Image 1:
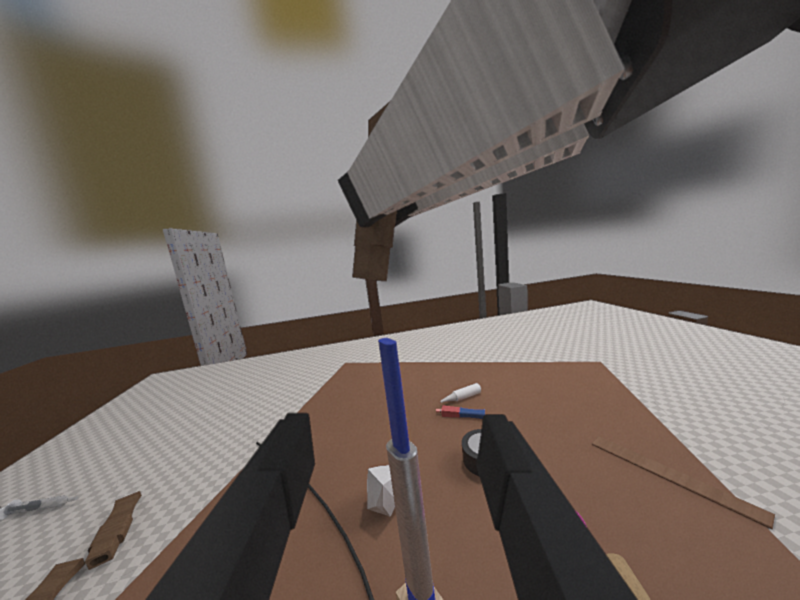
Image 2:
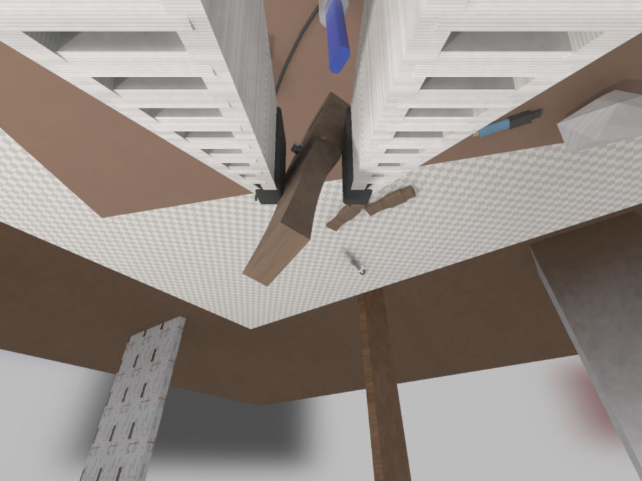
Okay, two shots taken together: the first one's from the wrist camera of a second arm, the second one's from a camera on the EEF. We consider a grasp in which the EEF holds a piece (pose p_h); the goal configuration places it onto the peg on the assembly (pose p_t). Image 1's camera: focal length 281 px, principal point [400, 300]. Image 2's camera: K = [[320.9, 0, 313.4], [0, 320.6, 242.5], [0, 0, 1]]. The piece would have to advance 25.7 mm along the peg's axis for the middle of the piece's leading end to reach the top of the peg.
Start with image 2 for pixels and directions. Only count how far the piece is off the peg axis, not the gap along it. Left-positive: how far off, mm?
4.9 mm

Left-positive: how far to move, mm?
-4.9 mm

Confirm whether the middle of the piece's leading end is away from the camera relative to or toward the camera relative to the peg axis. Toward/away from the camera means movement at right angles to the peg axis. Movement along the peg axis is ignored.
away

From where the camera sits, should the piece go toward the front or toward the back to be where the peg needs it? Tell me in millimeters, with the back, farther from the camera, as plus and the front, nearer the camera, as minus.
-6.7 mm

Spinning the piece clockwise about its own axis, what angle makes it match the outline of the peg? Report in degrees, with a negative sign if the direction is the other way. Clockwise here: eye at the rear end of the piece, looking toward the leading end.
-1

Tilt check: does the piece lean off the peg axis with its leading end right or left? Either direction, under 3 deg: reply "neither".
right

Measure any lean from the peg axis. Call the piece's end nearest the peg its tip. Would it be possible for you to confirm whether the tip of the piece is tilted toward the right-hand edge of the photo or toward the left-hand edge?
It is tilted toward the right-hand edge.

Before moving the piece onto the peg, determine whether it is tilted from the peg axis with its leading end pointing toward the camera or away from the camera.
away

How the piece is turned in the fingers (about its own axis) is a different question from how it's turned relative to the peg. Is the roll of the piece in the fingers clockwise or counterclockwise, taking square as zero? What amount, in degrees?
clockwise, 31 deg
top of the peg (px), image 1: [387, 340]
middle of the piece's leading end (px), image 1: [368, 279]
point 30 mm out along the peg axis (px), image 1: [377, 269]
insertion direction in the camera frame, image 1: [0.12, 0.97, 0.20]
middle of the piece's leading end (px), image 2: [330, 117]
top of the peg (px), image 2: [339, 60]
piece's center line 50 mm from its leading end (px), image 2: [294, 204]
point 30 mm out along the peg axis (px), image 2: [344, 103]
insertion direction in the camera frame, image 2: [0.00, -0.80, 0.60]
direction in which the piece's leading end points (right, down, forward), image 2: [0.21, -0.69, 0.70]
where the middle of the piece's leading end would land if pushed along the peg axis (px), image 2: [328, 80]
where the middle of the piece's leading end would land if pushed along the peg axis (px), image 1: [376, 336]

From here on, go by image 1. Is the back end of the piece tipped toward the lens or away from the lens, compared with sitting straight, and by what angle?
Away from the lens, 6°

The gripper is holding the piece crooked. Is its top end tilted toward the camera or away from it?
away
